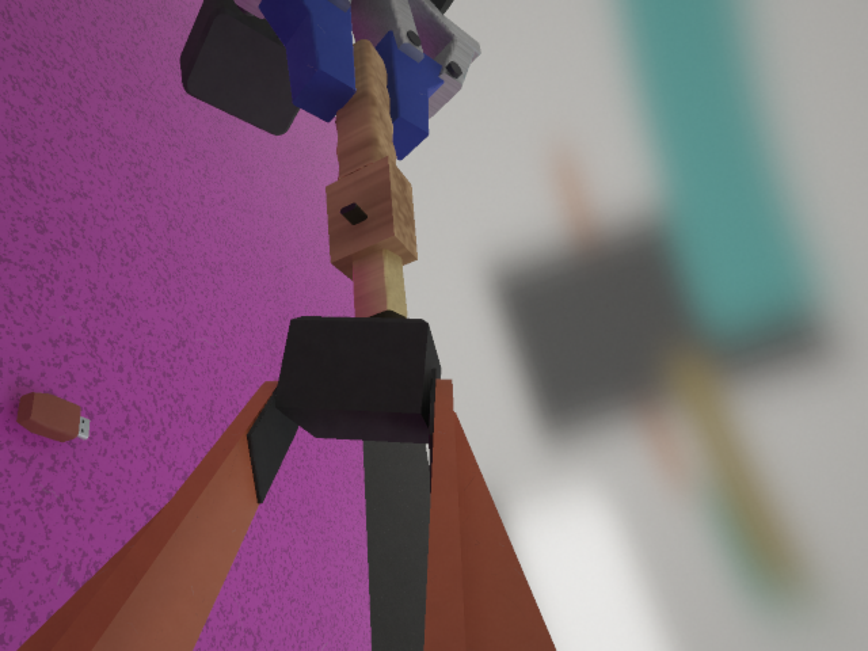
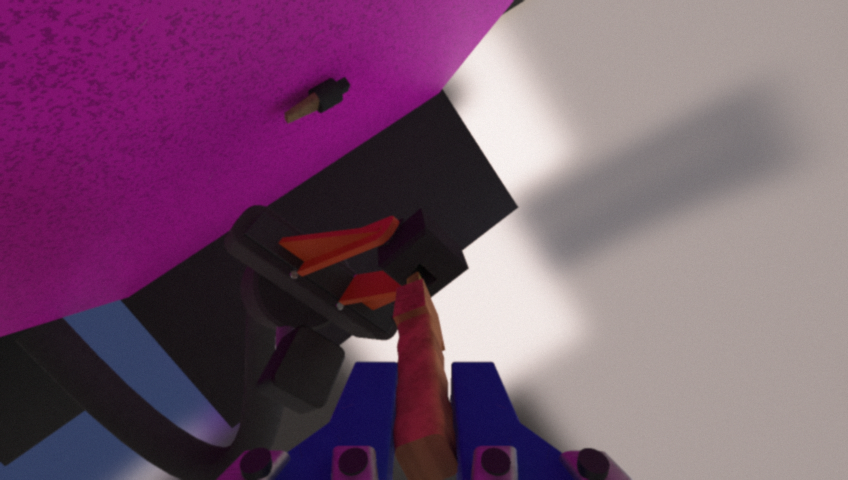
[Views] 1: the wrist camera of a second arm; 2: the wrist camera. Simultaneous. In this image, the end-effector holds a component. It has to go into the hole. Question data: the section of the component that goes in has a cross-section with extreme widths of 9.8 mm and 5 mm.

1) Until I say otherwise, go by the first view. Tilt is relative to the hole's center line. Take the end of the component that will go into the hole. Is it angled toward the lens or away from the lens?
Toward the lens
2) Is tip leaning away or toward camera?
toward
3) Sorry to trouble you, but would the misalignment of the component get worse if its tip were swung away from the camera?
No
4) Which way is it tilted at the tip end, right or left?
right
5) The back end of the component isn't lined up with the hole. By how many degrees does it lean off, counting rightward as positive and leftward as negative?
-10°
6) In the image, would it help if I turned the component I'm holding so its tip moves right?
No
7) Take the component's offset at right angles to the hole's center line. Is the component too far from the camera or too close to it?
Too close to the camera, by 3.8 mm.
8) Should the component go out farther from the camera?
Yes
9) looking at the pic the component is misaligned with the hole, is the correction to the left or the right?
to the right
